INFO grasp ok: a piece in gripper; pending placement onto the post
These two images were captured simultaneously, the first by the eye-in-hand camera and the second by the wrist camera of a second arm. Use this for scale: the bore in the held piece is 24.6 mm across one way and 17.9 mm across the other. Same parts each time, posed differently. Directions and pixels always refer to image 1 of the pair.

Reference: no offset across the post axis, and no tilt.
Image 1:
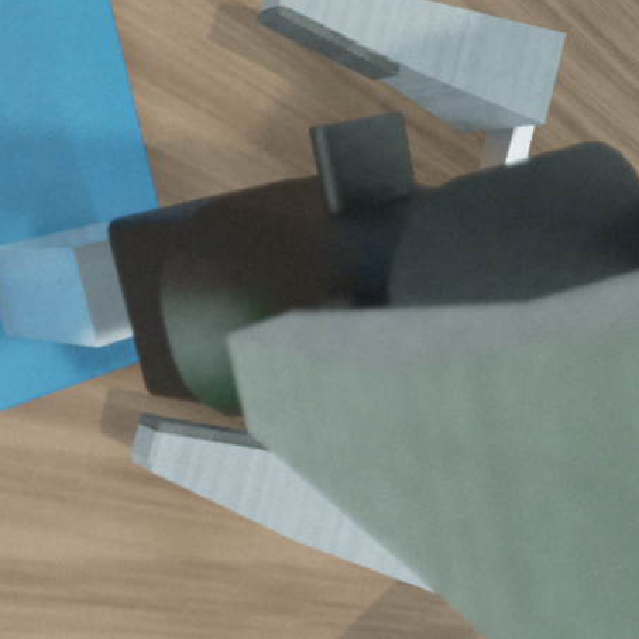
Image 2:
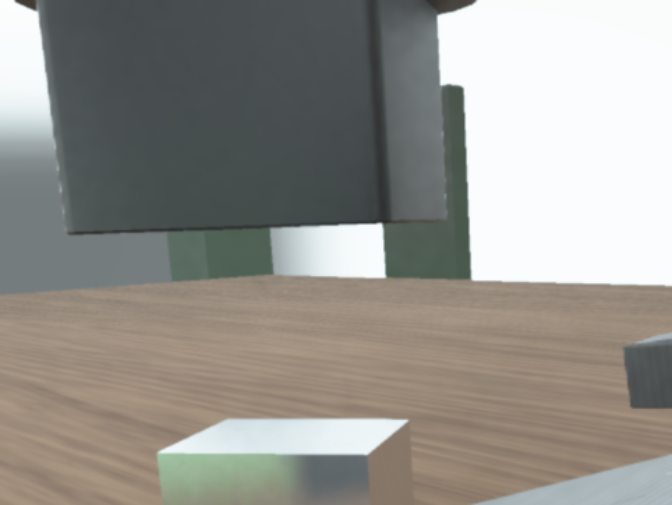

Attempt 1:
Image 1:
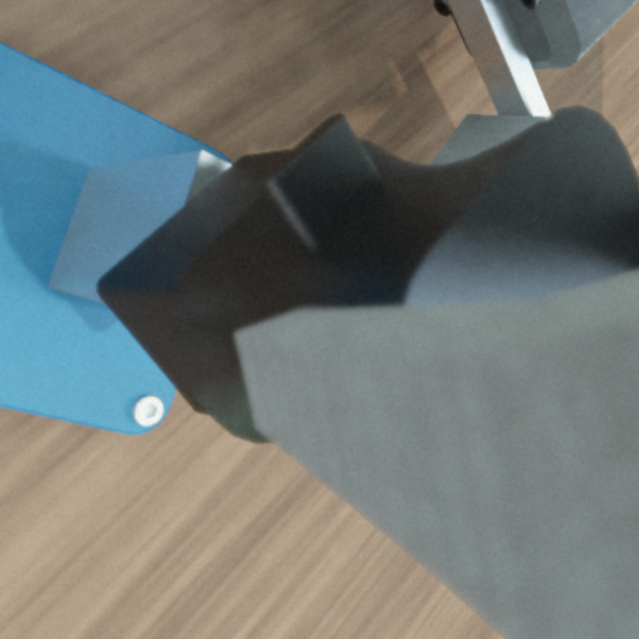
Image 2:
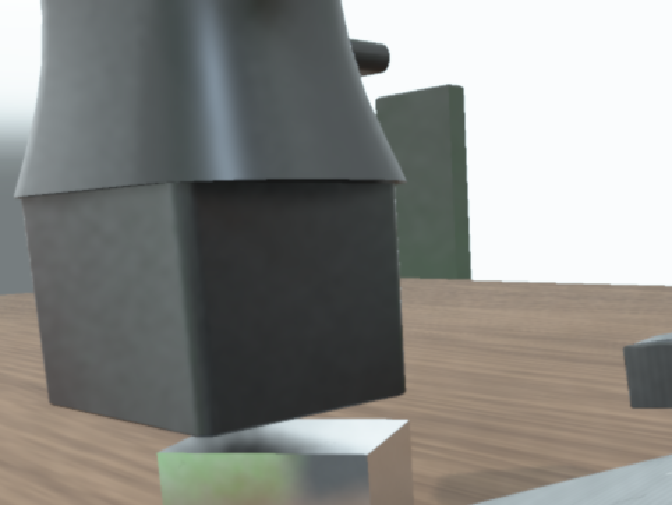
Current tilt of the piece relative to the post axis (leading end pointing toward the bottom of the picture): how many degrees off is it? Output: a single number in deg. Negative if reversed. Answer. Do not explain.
0
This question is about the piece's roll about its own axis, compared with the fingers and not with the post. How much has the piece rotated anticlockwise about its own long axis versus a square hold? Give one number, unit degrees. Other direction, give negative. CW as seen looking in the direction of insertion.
25
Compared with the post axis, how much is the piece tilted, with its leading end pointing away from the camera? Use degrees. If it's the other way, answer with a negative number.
0
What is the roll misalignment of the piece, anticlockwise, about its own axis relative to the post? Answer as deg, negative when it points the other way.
-31
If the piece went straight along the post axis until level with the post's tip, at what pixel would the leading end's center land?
(210, 281)
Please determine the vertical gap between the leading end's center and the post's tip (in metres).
0.004

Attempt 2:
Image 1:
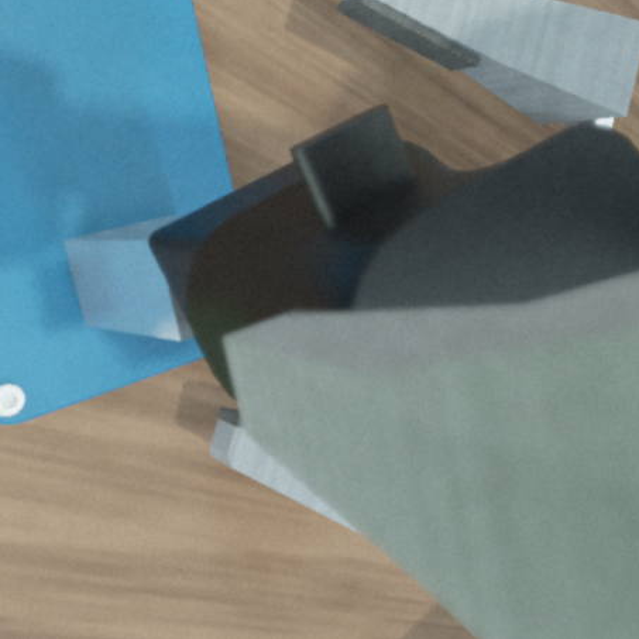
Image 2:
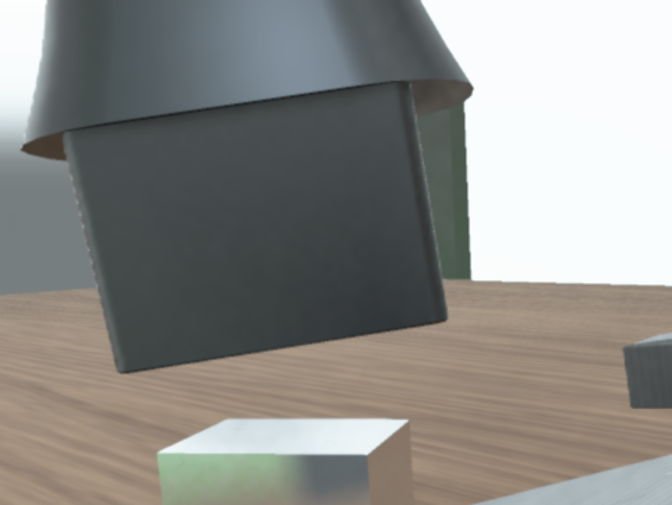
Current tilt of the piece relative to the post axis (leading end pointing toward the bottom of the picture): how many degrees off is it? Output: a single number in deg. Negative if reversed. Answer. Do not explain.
-2
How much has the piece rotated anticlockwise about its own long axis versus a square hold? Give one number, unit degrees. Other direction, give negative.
14
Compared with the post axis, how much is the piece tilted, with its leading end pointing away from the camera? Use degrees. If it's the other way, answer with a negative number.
6
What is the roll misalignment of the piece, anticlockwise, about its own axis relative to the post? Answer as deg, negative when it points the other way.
14
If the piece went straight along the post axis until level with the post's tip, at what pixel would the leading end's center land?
(237, 261)
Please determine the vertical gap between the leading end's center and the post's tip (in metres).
0.012

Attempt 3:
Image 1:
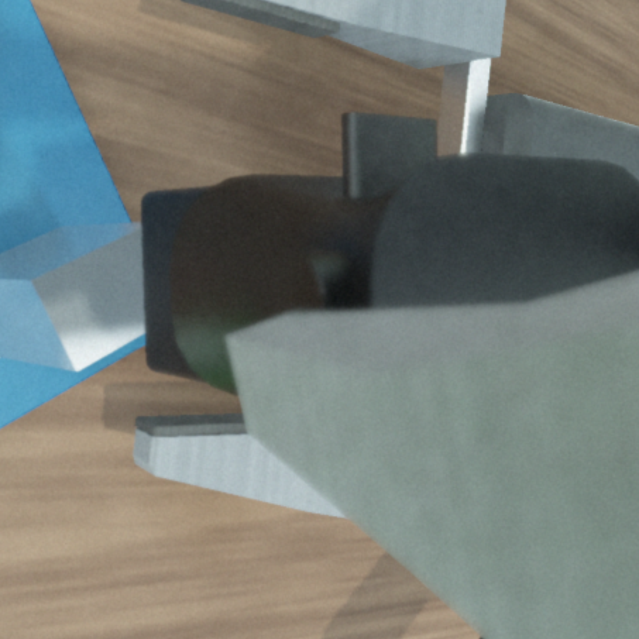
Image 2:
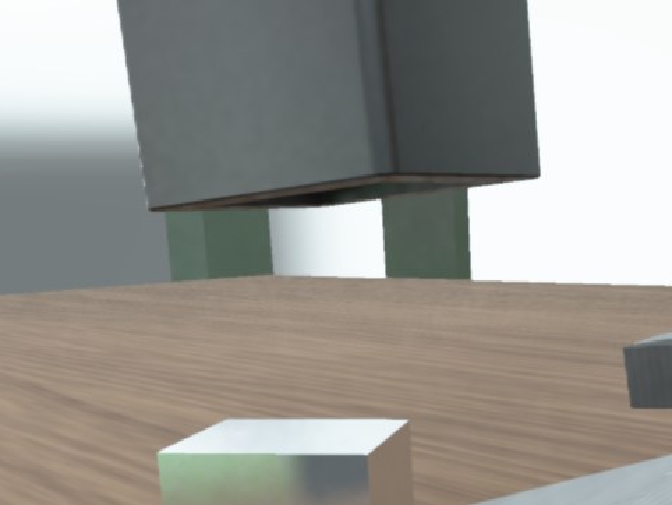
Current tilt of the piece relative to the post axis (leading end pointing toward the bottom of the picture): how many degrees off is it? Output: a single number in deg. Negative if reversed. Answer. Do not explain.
-1
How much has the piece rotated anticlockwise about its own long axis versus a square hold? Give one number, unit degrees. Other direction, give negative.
-12
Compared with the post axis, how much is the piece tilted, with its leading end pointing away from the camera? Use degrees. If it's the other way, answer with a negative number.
3
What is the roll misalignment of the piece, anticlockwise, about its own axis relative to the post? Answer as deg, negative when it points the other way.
-23
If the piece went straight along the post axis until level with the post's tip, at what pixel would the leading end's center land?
(162, 274)
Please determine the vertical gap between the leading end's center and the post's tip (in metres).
0.027

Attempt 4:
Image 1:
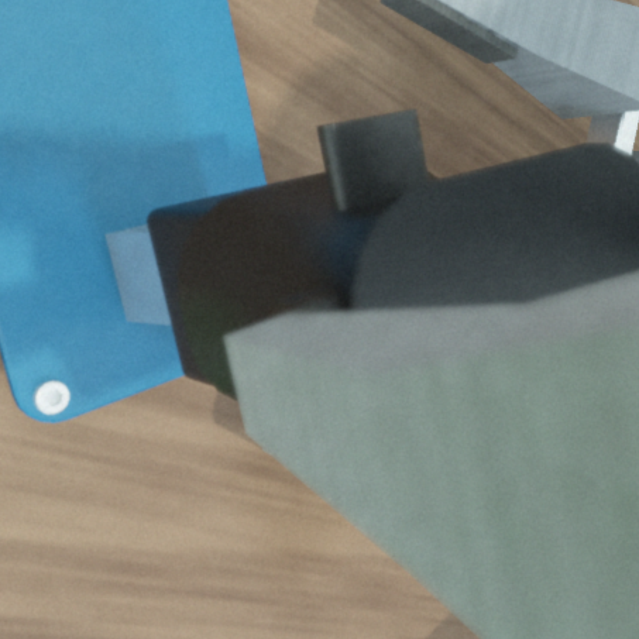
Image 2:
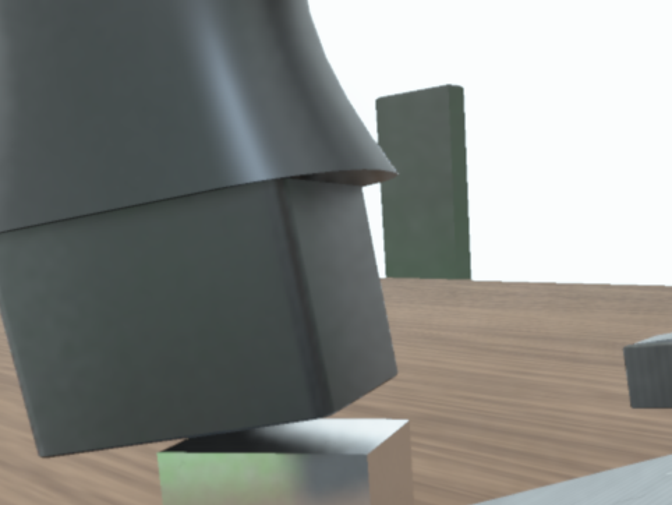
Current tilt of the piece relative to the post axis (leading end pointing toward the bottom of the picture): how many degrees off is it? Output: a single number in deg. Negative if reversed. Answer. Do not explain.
-2
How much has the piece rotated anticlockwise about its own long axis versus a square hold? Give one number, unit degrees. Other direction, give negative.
0
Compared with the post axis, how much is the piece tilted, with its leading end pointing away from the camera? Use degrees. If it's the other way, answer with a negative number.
8
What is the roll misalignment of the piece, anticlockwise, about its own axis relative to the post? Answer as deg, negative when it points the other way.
0
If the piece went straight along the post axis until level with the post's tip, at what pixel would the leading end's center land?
(254, 270)
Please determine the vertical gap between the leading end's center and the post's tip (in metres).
0.003

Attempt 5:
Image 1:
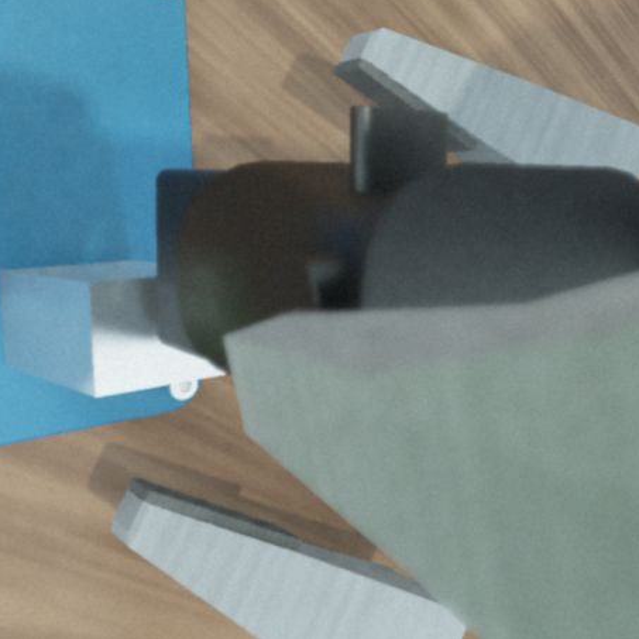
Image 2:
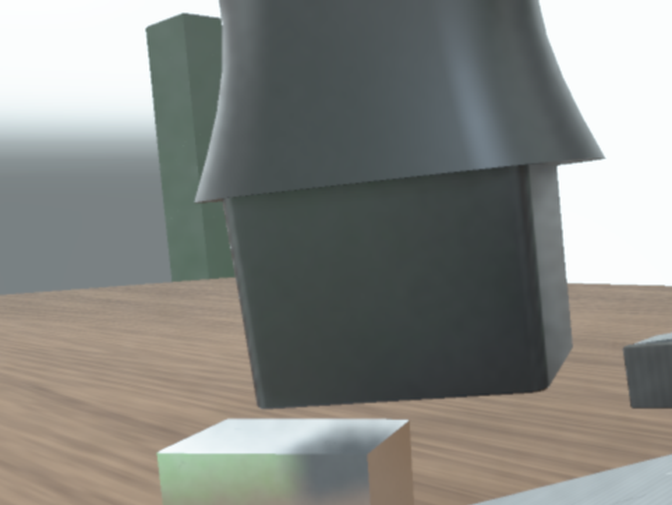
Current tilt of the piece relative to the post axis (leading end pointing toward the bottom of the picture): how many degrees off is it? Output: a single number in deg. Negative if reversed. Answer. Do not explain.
-3
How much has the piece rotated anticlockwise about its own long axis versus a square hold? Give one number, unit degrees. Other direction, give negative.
-11
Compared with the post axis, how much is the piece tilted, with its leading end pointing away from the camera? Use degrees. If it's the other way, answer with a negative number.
3
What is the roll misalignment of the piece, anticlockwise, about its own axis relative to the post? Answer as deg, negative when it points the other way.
-1
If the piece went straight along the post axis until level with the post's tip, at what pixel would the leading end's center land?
(242, 253)
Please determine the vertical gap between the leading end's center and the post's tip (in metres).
0.005
